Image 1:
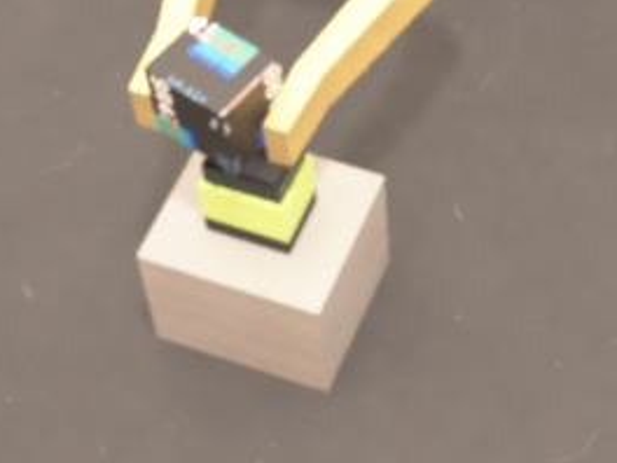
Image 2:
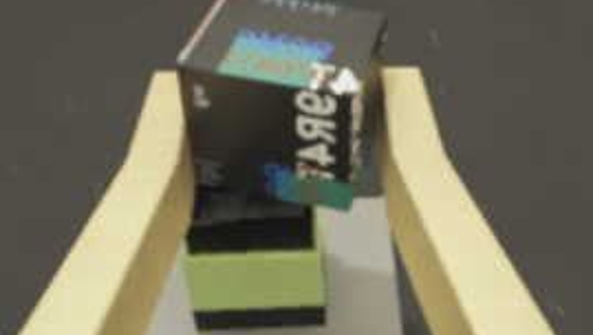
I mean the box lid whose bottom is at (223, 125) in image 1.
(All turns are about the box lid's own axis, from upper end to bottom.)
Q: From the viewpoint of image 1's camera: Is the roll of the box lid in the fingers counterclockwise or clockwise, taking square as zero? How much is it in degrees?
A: 17.1° clockwise
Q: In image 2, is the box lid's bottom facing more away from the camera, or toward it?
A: Away
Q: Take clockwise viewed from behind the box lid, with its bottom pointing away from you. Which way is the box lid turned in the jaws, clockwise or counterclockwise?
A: Clockwise
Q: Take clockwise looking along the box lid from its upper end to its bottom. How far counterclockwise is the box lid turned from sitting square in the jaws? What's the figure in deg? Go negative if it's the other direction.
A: -17.1
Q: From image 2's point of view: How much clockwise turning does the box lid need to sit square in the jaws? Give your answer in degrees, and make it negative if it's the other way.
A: -17.1
